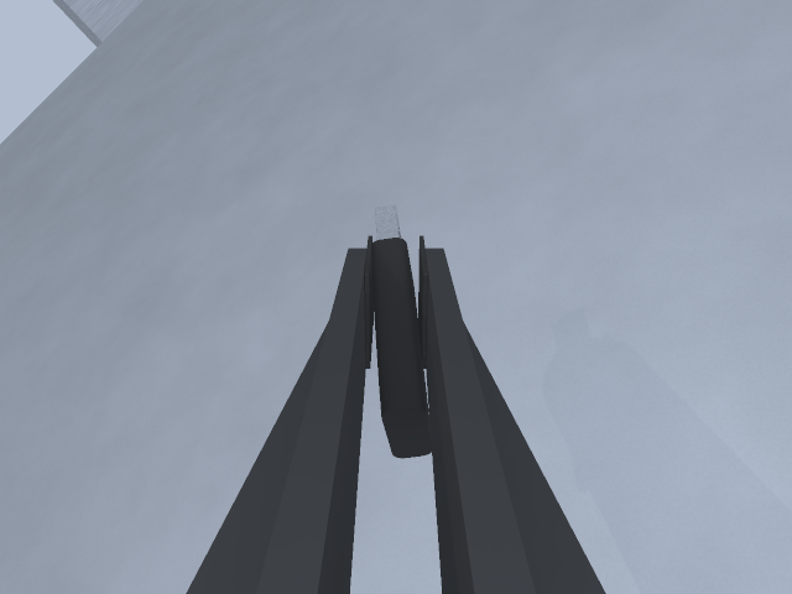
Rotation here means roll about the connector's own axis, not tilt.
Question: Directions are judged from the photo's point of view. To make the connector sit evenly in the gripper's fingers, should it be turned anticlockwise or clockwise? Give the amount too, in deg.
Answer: Clockwise, 7°
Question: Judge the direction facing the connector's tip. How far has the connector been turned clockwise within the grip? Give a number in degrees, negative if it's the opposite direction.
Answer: 7
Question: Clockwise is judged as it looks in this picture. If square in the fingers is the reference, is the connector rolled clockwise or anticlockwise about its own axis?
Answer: Anticlockwise
